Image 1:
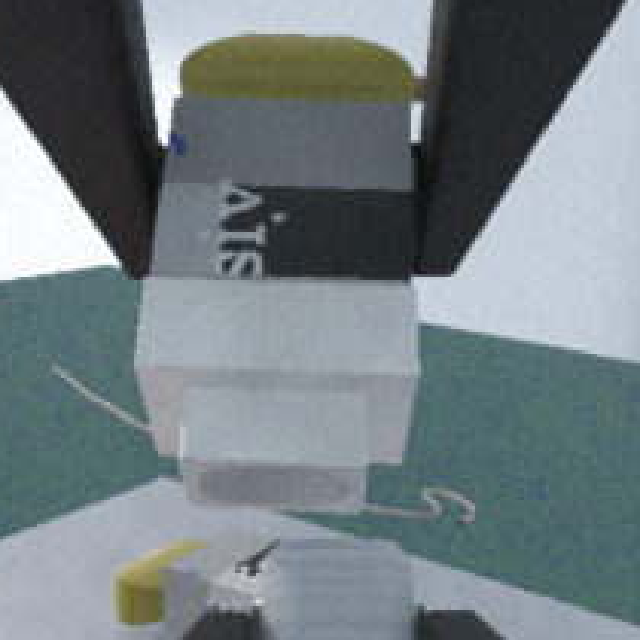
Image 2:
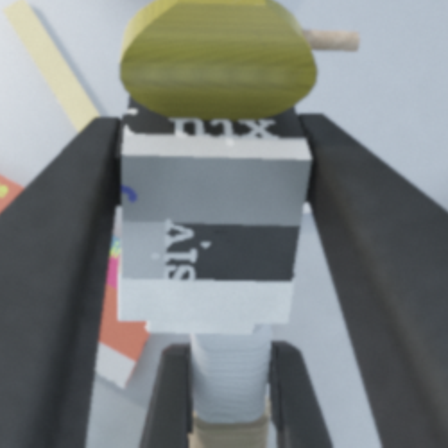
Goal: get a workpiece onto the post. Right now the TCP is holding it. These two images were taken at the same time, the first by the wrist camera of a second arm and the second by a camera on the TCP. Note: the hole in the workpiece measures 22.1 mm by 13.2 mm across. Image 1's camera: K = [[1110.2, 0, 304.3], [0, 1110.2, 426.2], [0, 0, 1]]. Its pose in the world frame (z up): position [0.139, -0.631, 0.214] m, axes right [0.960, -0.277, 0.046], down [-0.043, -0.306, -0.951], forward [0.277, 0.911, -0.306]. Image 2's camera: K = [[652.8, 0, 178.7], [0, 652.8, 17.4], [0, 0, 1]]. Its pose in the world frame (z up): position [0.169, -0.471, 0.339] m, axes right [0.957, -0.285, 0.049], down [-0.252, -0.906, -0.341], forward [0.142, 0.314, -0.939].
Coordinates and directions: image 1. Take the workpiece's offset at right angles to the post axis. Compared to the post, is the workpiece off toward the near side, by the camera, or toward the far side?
Toward the near side, 2.3 mm.
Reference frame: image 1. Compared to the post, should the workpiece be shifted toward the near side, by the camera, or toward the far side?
Toward the far side, 2.3 mm.
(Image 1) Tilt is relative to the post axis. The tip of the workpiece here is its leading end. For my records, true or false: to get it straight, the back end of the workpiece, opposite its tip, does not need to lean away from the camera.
True
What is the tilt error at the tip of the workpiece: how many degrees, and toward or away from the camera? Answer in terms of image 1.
2° toward the camera
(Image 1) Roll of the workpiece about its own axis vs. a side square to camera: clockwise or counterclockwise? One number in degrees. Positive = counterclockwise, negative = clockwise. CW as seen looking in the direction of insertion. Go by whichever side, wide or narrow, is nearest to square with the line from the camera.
-3
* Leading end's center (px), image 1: [274, 488]
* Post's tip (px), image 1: [336, 549]
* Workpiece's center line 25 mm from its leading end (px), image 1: [282, 339]
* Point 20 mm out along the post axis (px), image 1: [333, 422]
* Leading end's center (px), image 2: [198, 304]
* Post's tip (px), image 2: [231, 319]
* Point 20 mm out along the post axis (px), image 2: [233, 265]
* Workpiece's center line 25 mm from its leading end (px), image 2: [204, 230]
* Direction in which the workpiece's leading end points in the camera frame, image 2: [-0.04, 0.90, 0.43]
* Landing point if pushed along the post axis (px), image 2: [198, 327]
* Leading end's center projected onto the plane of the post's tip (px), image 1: [273, 544]
